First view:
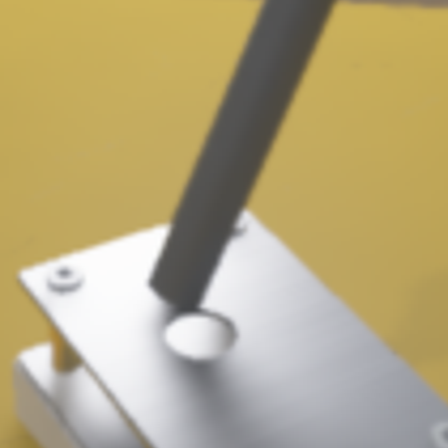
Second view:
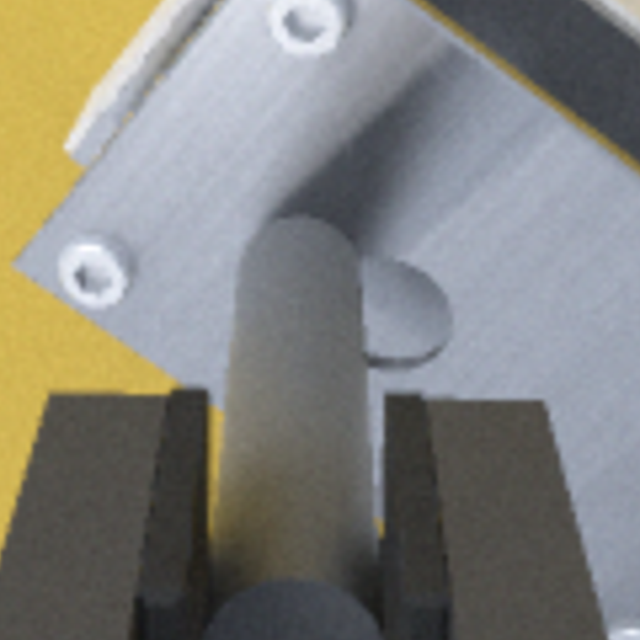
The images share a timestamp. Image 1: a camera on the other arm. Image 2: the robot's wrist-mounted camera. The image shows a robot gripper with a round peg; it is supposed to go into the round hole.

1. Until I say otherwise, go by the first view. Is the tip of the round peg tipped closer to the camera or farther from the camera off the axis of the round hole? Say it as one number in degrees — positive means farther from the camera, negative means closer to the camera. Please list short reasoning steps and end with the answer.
If it were straight, the round peg would be seen about 50° from end-on
It's seen about 64° from end-on
Its rear end leans 64 - 50 = 14° farther from the camera, so its tip points closer to the camera
So: -14
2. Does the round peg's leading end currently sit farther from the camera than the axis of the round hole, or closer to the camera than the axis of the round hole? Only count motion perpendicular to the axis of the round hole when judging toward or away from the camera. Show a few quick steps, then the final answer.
The first view: tip at (174, 291), round hole at (202, 332)
The second view: tip at (298, 276), round hole at (385, 315)
Let g be the gap along the axis, d the offset away from the first view's camera, and s the offset to the right in the first view
s ≈ -4.6 mm
In the first view it looks 6.0 mm out along the axis: 0.74 g + 0.67 d + 0.01 s = 6.0
In the second view it looks -0.8 mm out along the axis: 0.59 g - 0.66 d - 0.46 s = -0.8
Solving: g = 2.3 mm, d = 6.5 mm
So: farther
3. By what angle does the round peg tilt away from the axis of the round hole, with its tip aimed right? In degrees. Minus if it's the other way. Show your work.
Tip at (174, 291)
30 mm back along its center line: (248, 121)
If it were straight, that would be at (185, 129)
The difference has a component of 62.7 px right
At about 7.02 px/mm, that's 62.7 / 7.02 = 8.9 mm
Its rear end leans asin(8.9 / 30) = 17° that way, so its tip points left
So: -17
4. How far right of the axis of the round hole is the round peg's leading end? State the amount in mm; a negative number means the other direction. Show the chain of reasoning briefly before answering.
Tip at (174, 291), round hole at (202, 332)
Gap along the axis ≈ 2.3 mm
Pushed straight in, it lands at (174, 302)
Its miss has a component of 30.1 px left
Scale that way ≈ 6.58 px/mm
Offset = 30.1 / 6.58 = 4.6 mm
So: -4.6
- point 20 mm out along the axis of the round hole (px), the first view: (210, 228)
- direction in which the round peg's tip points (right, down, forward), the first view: [-0.40, 0.86, 0.31]
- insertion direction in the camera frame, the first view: [-0.12, 0.82, 0.57]
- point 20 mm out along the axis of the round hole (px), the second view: (335, 468)
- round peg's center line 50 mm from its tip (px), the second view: (295, 507)
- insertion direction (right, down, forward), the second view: [0.21, -0.64, 0.74]
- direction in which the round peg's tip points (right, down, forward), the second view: [0.00, -0.38, 0.92]
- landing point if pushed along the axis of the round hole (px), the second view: (305, 260)
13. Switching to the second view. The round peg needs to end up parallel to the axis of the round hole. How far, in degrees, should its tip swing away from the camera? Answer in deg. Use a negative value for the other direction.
-21
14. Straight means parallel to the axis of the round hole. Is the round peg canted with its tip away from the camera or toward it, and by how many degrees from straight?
Tip away from the camera, 21°
